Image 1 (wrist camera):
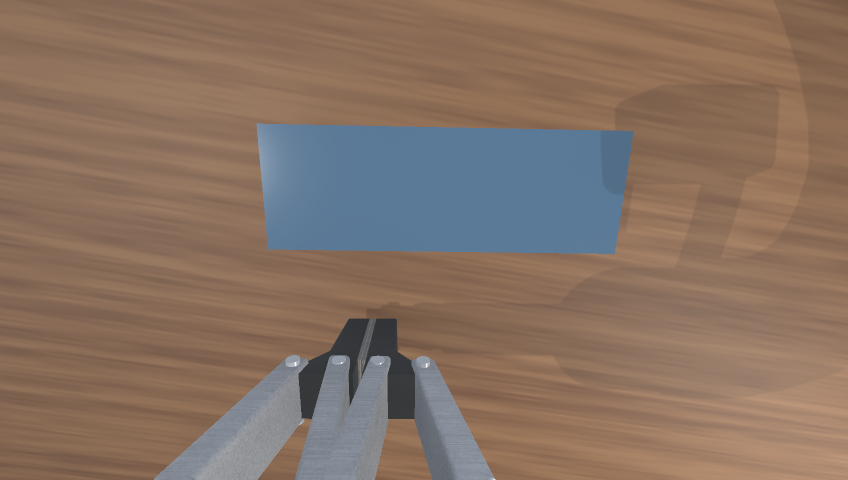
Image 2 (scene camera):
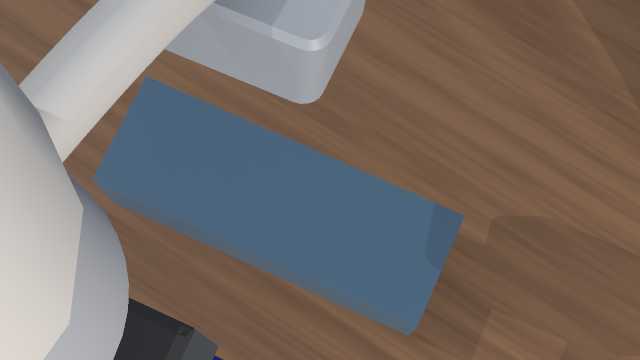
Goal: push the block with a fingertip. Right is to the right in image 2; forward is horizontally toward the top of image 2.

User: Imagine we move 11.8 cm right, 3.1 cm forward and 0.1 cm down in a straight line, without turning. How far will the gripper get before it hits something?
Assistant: About 6.0 cm
